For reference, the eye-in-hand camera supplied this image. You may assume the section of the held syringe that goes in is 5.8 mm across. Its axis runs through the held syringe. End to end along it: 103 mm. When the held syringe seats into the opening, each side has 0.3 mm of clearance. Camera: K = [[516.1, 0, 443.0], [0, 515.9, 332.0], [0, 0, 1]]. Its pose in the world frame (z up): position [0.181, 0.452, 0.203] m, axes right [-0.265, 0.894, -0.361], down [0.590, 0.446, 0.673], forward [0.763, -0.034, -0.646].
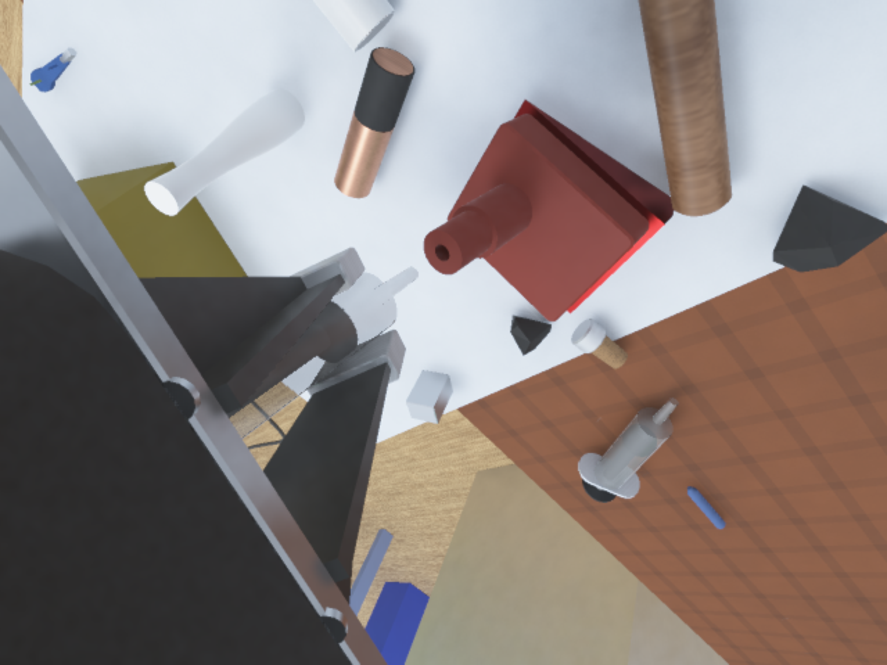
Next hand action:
Tilt the held syringe's rear end 2 deg further from the camera, pivoting on its leading end. Move the held syringe 5.8 mm nearer to the camera. Then slide it straight in.

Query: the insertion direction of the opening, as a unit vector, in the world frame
[0.04, 0.29, -0.96]

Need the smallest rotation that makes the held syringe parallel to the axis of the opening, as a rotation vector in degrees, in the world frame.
[2, 2, 1]

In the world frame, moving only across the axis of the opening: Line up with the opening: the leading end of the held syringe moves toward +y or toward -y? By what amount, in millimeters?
+y, 2.3 mm

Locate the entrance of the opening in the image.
(442, 253)

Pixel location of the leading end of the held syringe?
(413, 272)

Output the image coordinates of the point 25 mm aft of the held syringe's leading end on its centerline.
(365, 305)

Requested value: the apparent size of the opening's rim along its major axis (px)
18 px

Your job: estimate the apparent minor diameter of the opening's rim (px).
13 px

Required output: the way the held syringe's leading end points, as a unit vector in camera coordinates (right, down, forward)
[0.56, -0.49, 0.67]

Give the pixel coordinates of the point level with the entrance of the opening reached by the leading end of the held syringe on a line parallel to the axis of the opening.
(433, 260)

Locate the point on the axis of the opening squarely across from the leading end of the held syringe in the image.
(422, 265)
